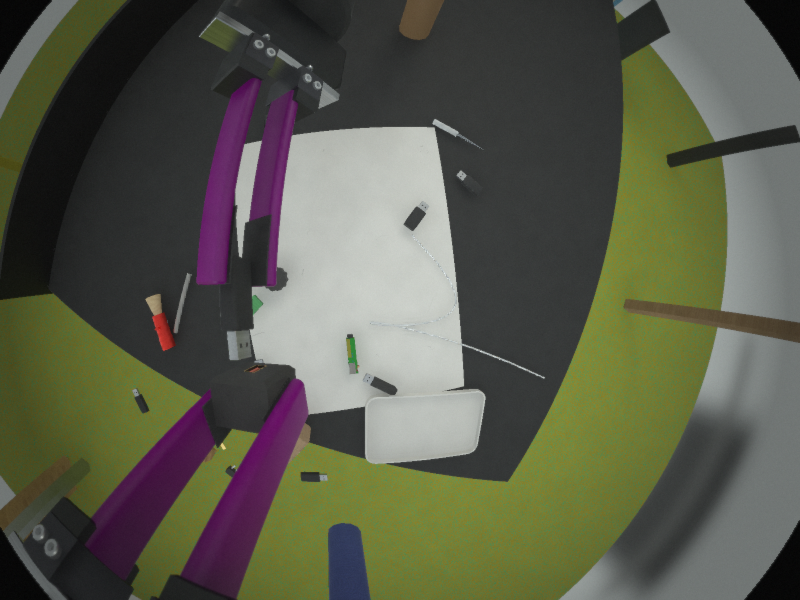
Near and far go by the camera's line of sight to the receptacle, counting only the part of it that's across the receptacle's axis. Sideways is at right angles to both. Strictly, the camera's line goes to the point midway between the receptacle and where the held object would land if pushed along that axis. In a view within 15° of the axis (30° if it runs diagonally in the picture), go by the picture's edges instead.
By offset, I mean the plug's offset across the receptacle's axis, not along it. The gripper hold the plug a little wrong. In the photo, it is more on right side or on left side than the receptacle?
Left side
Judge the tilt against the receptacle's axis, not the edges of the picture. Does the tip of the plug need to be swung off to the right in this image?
No.
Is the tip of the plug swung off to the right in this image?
Yes.
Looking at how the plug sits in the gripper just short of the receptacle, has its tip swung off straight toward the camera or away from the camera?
Its tip has swung 6.0° toward the camera.
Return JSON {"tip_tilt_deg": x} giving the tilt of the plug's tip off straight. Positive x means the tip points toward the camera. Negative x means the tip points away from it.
{"tip_tilt_deg": 6.0}
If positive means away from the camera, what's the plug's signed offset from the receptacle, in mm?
-4 mm
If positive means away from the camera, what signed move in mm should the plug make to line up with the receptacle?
+4 mm
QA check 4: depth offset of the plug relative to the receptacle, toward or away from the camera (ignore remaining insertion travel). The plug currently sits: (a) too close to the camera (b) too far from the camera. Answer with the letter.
a
